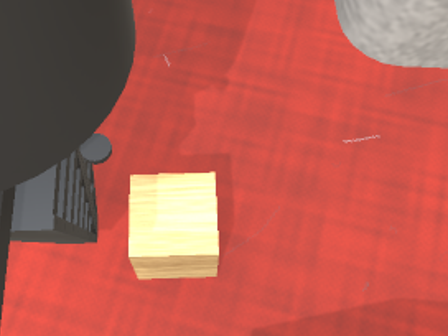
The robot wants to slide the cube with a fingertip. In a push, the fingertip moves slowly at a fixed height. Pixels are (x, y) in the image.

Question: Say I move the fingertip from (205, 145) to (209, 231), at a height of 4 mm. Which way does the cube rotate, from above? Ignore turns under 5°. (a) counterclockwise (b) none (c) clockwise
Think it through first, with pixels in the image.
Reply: In the image, it goes mostly down.
The center of mass is at (175, 228). Projected to the push's height, it's at (176, 236).
The push's line passes right of the center of mass.
Pushing down, right of the center of mass, turns it clockwise.
Answer: c
